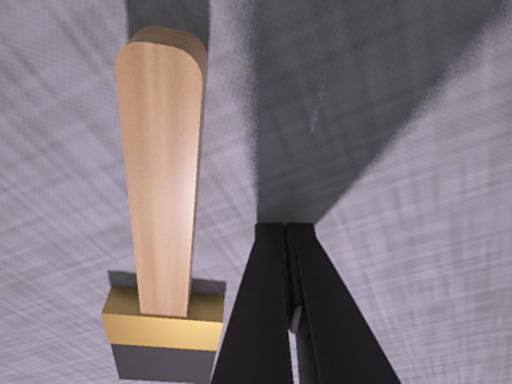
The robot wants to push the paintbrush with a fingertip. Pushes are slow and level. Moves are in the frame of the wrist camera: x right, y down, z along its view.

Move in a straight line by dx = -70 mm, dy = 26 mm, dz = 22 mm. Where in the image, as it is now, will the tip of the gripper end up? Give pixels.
(108, 293)

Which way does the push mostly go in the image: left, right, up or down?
left

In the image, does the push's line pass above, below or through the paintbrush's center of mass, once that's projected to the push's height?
Above it

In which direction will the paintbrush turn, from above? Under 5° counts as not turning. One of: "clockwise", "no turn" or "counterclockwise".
counterclockwise
